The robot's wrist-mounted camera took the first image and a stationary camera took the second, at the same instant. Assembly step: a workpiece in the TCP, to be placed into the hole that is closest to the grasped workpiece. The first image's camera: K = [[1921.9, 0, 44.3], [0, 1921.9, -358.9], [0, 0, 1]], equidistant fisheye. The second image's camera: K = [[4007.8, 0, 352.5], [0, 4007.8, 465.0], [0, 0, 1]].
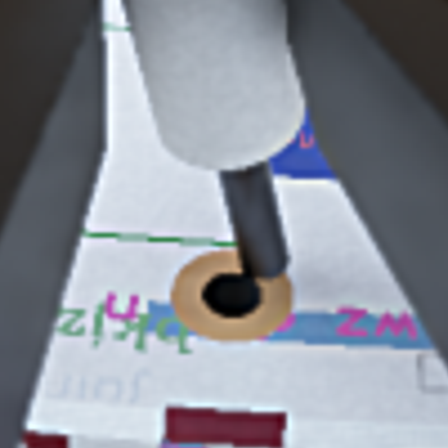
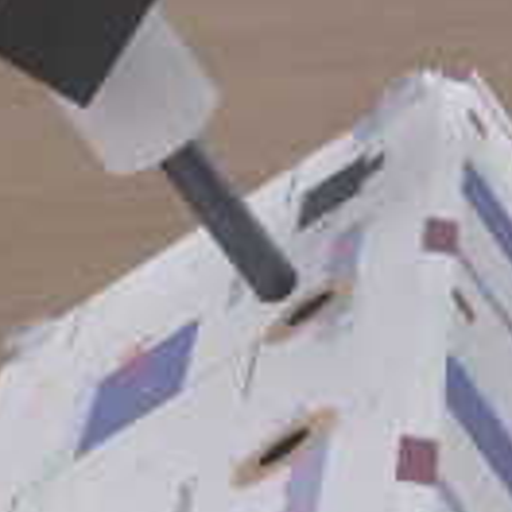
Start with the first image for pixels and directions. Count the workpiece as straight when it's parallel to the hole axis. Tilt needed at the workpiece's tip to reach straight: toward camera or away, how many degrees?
Toward, 2°
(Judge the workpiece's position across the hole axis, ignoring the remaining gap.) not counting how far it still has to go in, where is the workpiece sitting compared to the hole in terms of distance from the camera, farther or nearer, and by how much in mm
farther, 2 mm
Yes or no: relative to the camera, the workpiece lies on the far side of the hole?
Yes
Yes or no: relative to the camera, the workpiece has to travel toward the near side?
Yes
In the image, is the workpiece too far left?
No
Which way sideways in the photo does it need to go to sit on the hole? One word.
left
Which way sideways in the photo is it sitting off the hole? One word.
right
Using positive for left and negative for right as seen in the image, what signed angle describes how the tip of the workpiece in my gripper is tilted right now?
-11°
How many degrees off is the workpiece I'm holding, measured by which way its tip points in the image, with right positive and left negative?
11°
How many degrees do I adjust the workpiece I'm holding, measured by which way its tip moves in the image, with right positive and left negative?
-11°
